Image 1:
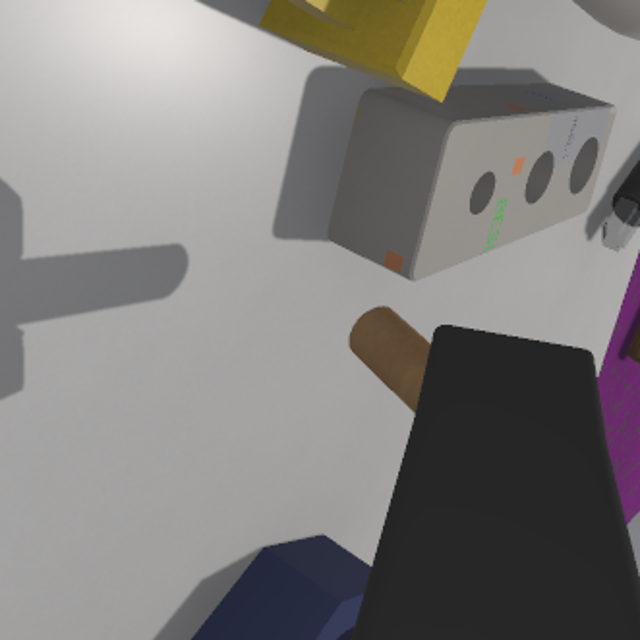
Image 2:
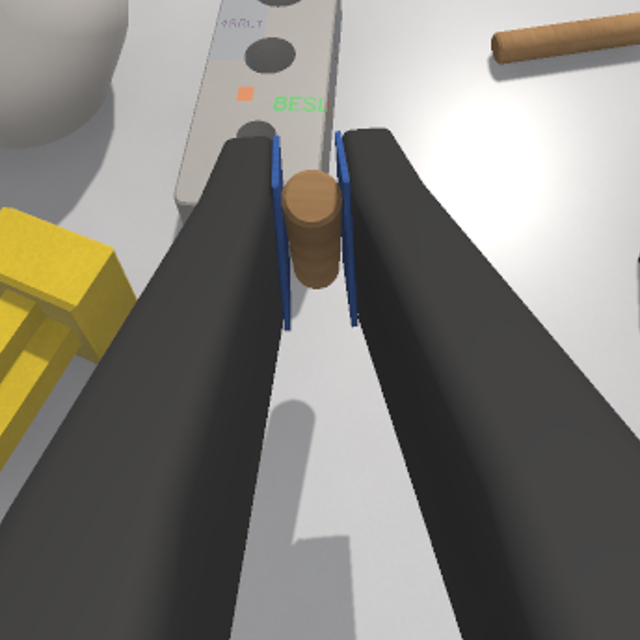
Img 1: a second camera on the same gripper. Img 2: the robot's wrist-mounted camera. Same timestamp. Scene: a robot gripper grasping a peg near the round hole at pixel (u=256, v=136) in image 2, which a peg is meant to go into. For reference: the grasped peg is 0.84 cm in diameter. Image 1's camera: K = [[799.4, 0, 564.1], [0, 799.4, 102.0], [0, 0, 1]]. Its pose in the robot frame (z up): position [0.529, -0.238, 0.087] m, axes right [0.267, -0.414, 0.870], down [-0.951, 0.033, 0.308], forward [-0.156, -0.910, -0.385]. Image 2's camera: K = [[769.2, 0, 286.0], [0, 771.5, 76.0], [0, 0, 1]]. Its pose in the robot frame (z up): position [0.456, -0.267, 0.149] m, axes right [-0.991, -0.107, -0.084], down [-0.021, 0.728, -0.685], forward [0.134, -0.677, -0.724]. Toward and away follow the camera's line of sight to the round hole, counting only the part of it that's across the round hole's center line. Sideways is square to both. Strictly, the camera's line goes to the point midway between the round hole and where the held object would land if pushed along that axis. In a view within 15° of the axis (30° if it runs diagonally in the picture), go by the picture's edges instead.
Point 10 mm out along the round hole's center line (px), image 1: (527, 211)
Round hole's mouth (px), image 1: (482, 193)
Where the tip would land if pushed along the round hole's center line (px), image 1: (350, 317)
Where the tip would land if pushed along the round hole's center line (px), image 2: (317, 277)

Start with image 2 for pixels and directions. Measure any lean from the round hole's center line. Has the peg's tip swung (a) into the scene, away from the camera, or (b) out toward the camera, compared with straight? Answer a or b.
a

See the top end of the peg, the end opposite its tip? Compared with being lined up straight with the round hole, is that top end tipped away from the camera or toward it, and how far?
Toward the camera, 16 degrees.
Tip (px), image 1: (370, 327)

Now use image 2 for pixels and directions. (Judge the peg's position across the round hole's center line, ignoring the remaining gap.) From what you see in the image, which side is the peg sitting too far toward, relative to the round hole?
The right

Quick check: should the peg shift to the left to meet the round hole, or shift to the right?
It should shift to the left.
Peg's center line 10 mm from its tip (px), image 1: (408, 363)
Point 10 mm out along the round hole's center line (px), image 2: (250, 105)
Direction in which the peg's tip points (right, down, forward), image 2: [0.05, 0.46, 0.89]
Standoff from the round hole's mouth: 3.9 mm
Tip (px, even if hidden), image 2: (316, 266)
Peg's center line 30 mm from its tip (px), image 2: (313, 217)

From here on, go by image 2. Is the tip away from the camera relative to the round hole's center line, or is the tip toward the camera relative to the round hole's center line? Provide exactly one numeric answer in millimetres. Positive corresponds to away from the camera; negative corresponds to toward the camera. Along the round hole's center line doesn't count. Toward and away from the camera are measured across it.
-35.8
